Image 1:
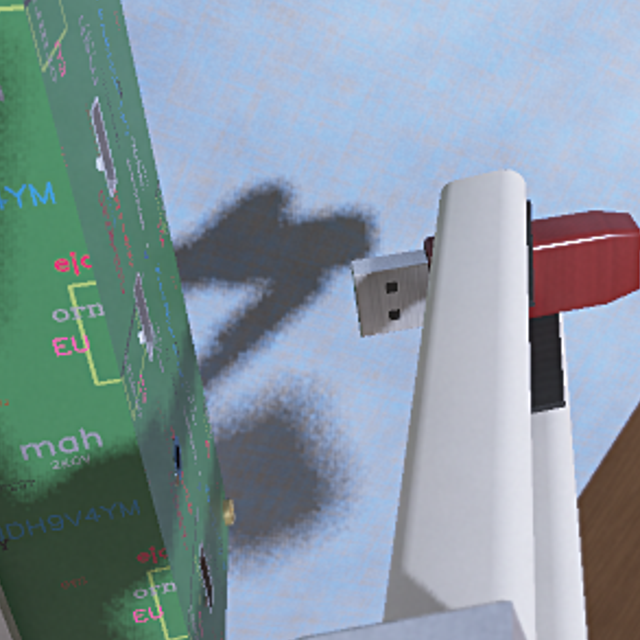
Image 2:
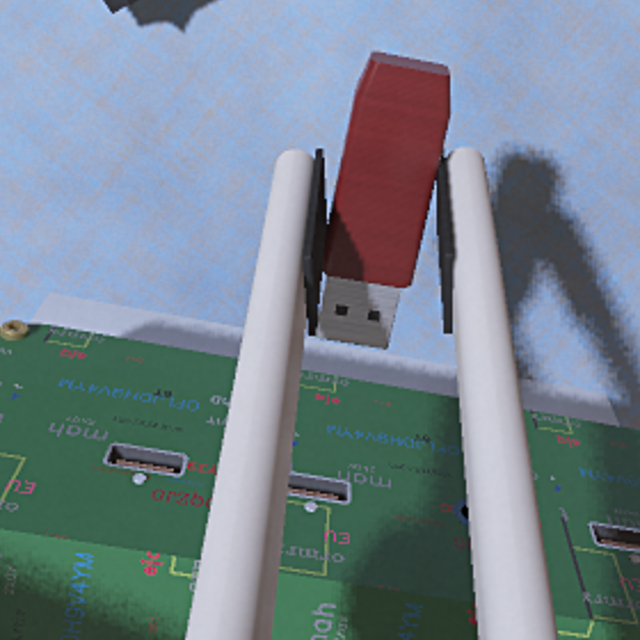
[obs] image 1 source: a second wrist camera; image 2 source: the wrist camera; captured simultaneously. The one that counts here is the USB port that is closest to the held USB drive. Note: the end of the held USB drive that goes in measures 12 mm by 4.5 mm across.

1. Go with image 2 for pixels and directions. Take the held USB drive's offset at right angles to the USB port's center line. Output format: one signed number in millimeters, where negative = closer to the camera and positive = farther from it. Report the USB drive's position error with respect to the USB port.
-4.2
